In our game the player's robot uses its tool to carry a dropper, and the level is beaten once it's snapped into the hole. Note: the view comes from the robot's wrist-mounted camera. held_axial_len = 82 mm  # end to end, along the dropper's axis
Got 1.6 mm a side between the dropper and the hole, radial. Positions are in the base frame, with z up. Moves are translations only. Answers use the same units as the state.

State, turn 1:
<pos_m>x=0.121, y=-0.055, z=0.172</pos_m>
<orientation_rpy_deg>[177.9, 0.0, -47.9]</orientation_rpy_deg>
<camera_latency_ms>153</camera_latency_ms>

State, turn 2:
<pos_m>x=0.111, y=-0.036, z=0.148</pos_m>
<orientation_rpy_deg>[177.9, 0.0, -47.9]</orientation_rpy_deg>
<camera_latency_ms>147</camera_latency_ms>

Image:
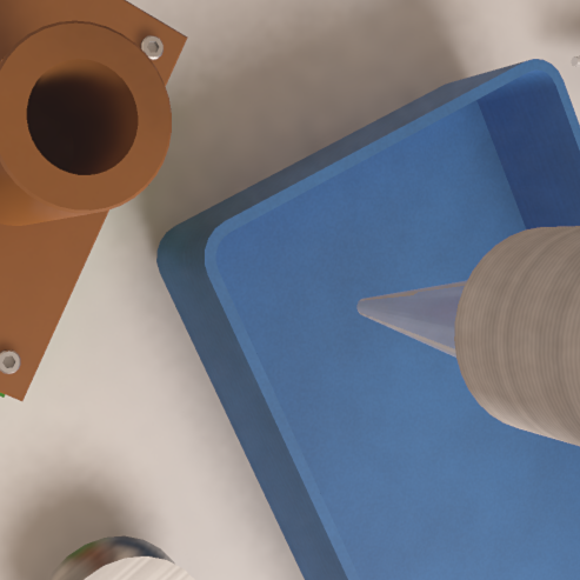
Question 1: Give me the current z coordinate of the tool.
0.148 m

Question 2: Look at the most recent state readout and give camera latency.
147 ms

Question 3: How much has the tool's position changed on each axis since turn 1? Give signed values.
x=-0.010, y=0.019, z=-0.024

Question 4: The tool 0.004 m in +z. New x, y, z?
x=0.111, y=-0.036, z=0.152
